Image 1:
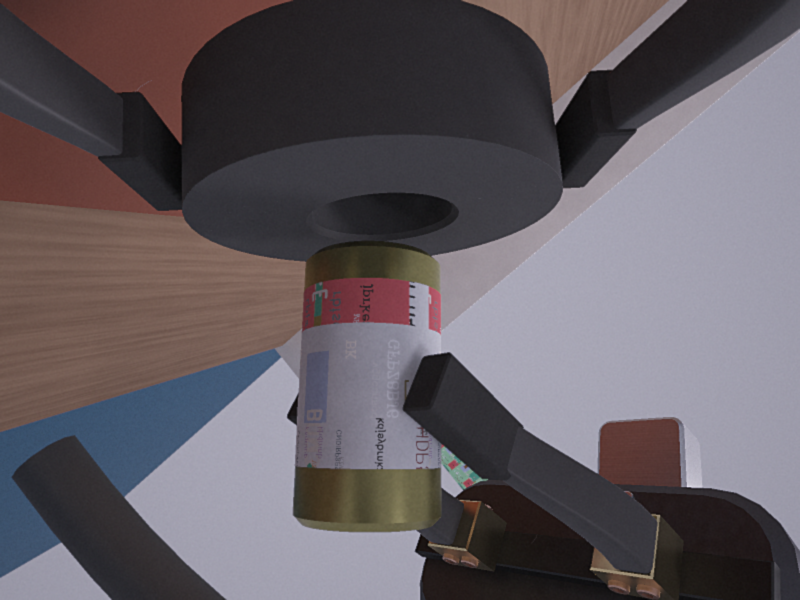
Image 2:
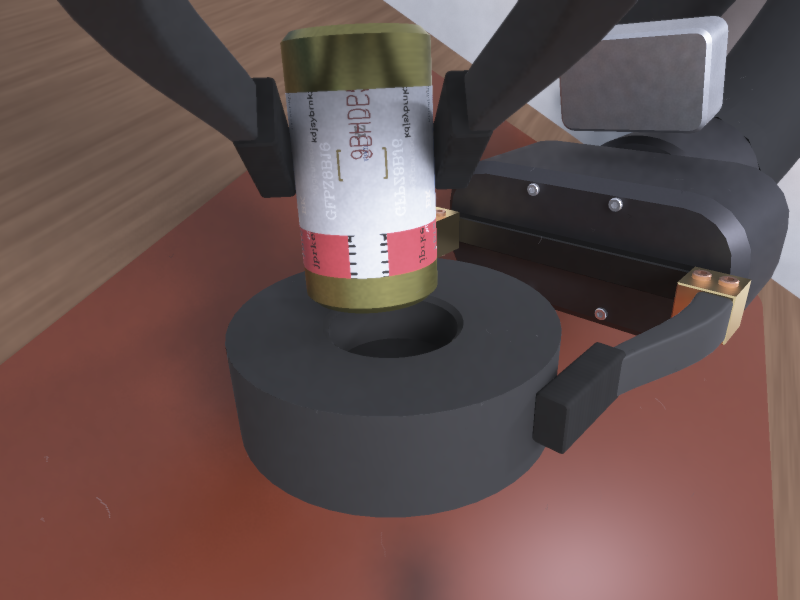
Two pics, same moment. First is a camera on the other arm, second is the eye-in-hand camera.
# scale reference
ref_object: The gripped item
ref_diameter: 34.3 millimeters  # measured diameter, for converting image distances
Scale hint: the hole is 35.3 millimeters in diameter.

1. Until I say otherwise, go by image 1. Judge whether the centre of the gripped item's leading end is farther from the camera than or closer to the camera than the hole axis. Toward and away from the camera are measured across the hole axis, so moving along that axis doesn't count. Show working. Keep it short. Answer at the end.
Image 1: leading end at [373, 260], hole at [382, 220]
Image 2: leading end at [372, 292], hole at [392, 321]
Let g be the gap along the axis, d the offset away from image 1's camera, and s the offset to the right in image 1
s ≈ -3.1 mm
In image 1 it looks 10.1 mm out along the axis: 0.95 g + 0.31 d = 10.1
In image 2 it looks -5.0 mm across the axis (right is positive): -0.68 d + 0.73 s = -5.0
Solving: g = 9.3 mm, d = 4.0 mm
So: Farther
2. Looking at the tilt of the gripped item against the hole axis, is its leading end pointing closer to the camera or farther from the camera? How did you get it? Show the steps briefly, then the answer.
If it were straight, the gripped item would be seen about 76° from end-on
It's seen about 72° from end-on
Its rear end leans 76 - 72 = 4° closer to the camera, so its leading end points farther from the camera
So: Farther
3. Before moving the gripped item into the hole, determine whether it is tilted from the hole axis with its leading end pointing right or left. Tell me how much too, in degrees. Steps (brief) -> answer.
Leading end at [373, 260]
50 mm back along its center line: [368, 463]
If it were straight, that would be at [386, 461]
The difference has a component of 17.7 px left
At about 4.2 px/mm, that's 17.7 / 4.2 = 4.2 mm
Its rear end leans asin(4.2 / 50) = 5° that way, so its leading end points right
So: 5° right
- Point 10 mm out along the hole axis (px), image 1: [385, 258]
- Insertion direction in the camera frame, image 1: [-0.07, -0.98, 0.18]
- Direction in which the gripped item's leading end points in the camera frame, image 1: [0.01, -0.97, 0.24]
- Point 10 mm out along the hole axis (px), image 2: [391, 287]
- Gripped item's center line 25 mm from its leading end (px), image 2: [366, 198]
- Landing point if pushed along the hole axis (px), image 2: [374, 323]
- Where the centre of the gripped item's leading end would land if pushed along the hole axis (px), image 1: [371, 225]
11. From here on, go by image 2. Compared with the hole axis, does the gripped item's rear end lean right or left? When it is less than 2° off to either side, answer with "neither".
neither
